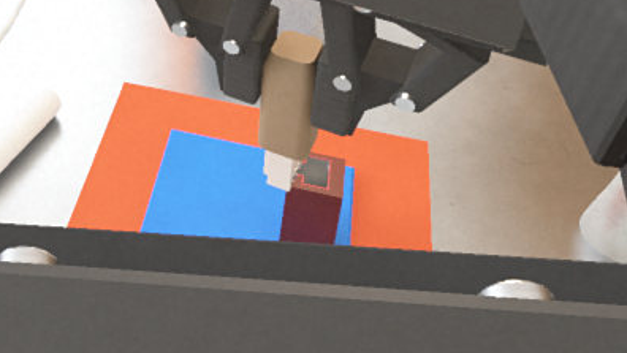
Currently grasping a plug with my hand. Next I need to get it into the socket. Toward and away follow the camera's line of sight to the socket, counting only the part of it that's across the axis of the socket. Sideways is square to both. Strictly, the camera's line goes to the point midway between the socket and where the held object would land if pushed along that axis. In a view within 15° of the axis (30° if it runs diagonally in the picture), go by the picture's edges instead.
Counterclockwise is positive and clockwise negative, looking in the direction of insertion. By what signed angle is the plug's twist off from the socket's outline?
-12°
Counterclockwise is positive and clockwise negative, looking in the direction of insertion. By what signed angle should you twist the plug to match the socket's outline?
+12°
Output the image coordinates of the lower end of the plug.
(284, 175)
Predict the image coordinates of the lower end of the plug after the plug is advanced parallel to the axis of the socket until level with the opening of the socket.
(282, 185)
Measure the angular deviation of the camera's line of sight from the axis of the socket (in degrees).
46
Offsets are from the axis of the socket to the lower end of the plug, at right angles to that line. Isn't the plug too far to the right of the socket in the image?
No
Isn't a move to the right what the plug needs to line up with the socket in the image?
Yes
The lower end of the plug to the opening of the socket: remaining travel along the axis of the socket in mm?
4.3 mm
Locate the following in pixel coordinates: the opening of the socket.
(316, 172)
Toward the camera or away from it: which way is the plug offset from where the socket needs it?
Toward
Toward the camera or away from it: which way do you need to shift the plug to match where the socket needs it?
Away
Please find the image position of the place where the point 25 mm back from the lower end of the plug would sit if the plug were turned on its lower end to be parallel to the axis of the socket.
(292, 112)
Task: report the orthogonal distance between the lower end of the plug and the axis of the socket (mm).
12.6
